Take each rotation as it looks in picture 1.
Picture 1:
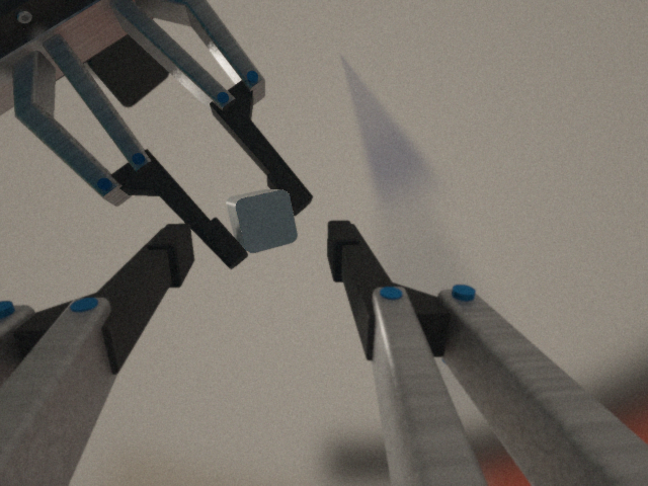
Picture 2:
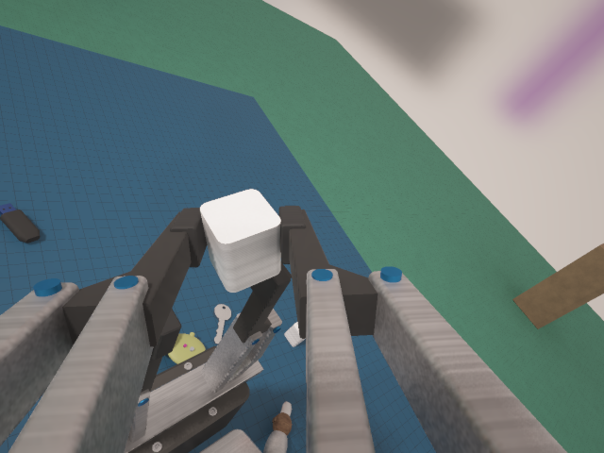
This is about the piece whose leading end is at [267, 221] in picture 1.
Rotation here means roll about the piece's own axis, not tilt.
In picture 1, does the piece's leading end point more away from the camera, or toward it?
toward
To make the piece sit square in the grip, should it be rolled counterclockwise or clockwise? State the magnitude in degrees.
26° counterclockwise
